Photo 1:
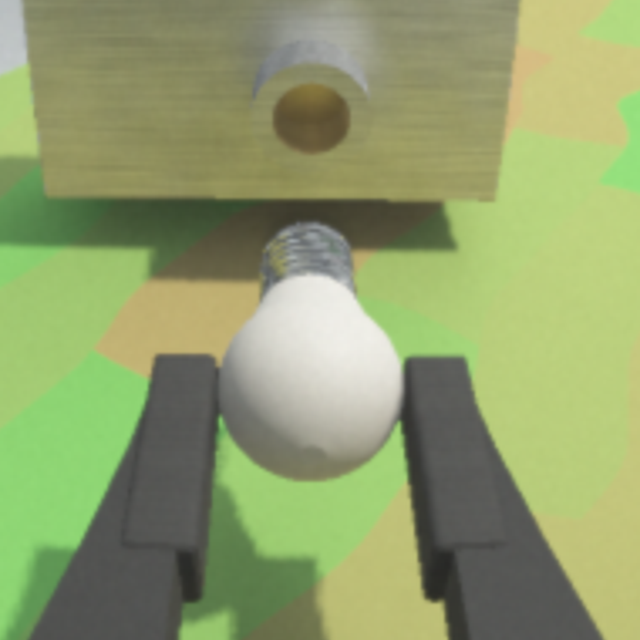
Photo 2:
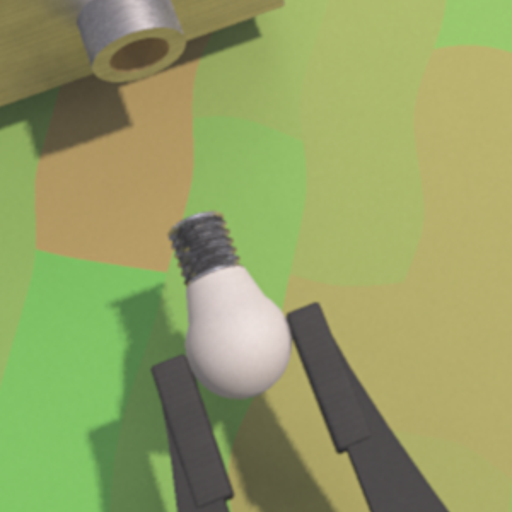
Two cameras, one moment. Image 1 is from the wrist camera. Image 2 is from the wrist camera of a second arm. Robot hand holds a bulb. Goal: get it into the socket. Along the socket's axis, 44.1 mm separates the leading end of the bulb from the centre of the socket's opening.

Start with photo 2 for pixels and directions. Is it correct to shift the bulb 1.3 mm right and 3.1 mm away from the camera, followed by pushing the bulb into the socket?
Not yet. That move goes the wrong way. Move the bulb 1.3 mm right and 3.1 mm towards the camera. Then push it straight in.
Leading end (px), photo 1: (307, 260)
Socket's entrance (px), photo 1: (311, 119)
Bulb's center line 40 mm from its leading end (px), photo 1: (311, 455)
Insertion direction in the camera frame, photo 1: [-0.01, -0.50, 0.87]
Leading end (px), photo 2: (195, 224)
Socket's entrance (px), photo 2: (139, 55)
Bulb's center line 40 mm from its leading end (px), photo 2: (256, 393)
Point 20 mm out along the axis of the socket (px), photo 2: (165, 126)
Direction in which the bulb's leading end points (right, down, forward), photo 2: [-0.36, -0.84, 0.41]
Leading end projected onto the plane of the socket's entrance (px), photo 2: (136, 62)
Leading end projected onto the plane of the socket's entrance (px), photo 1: (304, 134)

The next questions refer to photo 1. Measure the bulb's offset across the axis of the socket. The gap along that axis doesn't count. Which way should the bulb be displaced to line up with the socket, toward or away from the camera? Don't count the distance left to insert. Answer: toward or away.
toward
